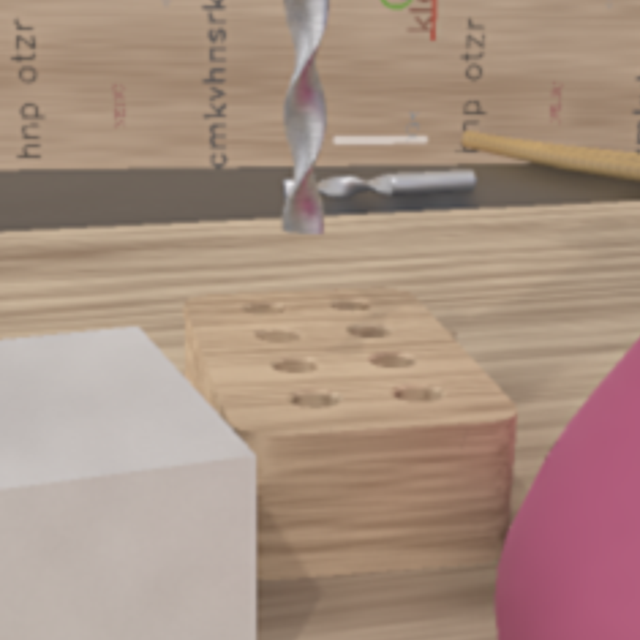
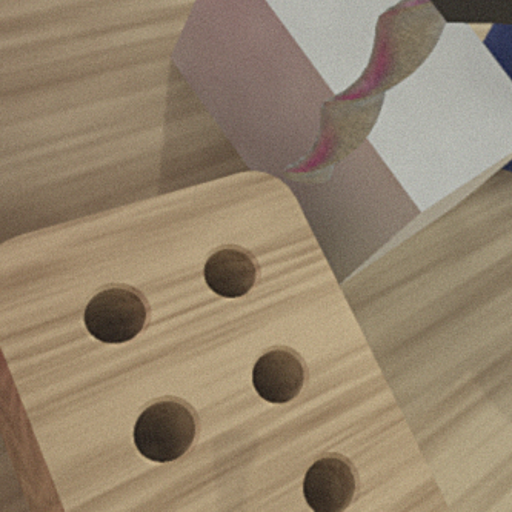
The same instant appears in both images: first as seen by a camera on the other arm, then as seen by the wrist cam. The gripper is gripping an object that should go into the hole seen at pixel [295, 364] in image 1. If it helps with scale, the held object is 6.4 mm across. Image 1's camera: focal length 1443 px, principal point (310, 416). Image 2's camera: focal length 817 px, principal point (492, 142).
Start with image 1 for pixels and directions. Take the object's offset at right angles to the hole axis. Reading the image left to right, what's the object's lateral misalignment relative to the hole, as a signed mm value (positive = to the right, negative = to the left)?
+0.9 mm

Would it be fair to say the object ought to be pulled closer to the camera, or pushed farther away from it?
pushed

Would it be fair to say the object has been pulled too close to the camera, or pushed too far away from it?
pulled

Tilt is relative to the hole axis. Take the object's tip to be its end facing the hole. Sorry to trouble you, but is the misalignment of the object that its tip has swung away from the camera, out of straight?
Yes

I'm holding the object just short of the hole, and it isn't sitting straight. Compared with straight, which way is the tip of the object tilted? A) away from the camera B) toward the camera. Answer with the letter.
A
